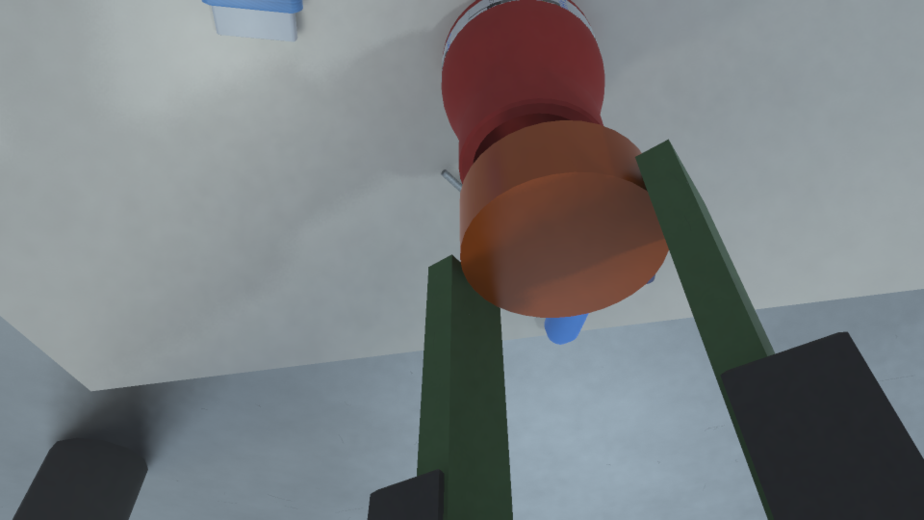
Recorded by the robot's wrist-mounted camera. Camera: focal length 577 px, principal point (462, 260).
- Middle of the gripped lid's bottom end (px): (554, 201)
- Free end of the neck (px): (534, 168)
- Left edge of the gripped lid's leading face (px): (462, 217)
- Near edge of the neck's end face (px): (523, 105)
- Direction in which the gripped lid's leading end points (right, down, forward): [-0.01, -0.73, 0.68]
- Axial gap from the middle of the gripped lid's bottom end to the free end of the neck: 19.0 mm
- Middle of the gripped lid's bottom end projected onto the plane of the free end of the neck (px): (547, 161)
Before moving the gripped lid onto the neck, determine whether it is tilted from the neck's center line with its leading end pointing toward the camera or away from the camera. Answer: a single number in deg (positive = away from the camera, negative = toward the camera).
-2
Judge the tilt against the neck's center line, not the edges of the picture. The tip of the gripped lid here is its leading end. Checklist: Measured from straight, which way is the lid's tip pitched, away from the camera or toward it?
The tip is pitched 2° toward the camera.
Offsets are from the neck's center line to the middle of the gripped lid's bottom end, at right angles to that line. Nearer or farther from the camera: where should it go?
farther
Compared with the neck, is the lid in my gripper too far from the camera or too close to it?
It's too close to the camera.
